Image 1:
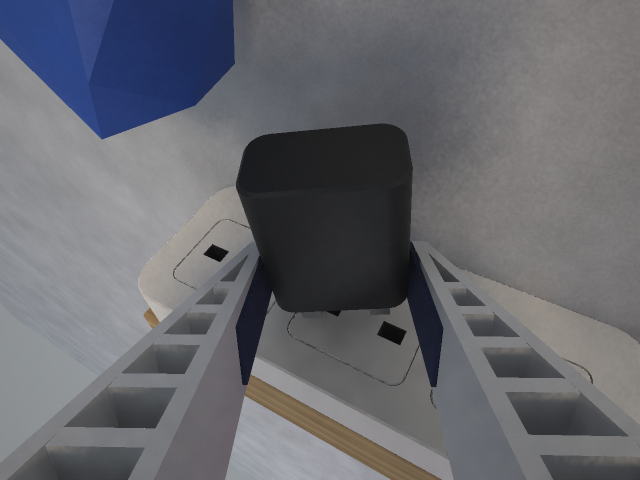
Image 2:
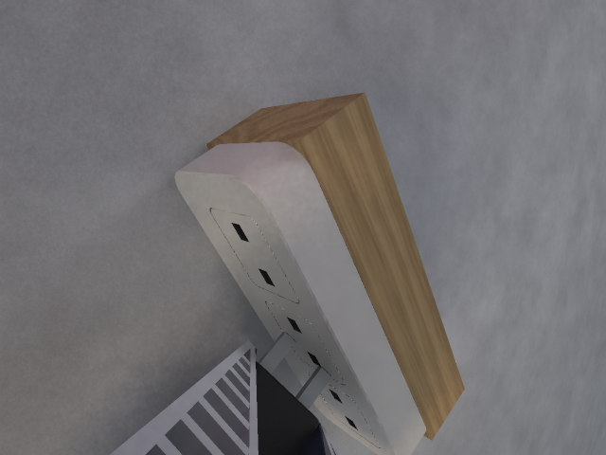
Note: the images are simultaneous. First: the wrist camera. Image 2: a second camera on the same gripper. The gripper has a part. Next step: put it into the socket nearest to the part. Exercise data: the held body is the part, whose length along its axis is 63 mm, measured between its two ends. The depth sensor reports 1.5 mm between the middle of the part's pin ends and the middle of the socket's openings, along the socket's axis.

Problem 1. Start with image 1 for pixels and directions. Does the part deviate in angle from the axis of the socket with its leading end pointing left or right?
Right
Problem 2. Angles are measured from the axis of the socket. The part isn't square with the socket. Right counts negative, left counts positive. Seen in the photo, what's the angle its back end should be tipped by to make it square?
-6°
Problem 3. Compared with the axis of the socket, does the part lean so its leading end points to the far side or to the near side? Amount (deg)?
Near side, 2°
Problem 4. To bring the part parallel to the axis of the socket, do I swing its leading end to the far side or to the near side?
Far side
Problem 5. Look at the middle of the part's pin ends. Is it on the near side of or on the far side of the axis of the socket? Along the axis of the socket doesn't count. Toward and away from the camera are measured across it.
Far side
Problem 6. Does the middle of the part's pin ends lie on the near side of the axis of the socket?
No
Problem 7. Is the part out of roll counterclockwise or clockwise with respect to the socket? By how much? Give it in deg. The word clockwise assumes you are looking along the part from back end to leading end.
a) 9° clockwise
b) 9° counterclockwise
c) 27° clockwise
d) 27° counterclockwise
d
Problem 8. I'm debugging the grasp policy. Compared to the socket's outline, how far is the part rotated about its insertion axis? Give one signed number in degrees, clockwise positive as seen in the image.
-27°
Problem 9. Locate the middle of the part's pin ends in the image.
(346, 311)
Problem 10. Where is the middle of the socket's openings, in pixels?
(360, 318)
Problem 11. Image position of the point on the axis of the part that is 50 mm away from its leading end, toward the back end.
(329, 200)
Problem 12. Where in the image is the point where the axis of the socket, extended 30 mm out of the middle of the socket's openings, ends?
(365, 265)
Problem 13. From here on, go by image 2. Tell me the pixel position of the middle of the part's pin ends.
(307, 353)
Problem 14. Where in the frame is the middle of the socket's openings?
(304, 342)
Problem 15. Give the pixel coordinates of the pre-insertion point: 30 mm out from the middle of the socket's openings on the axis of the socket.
(254, 397)
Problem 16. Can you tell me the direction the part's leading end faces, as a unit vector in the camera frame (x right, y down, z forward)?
[0.62, -0.67, 0.40]
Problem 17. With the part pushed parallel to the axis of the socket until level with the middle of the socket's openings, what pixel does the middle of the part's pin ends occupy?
(310, 351)
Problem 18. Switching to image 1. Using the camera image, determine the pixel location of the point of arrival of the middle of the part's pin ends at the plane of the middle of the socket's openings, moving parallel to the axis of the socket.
(345, 314)
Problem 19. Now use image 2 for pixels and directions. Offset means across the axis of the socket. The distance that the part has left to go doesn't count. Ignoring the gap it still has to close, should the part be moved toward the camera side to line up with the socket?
Yes
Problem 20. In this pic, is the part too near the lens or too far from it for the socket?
Too far
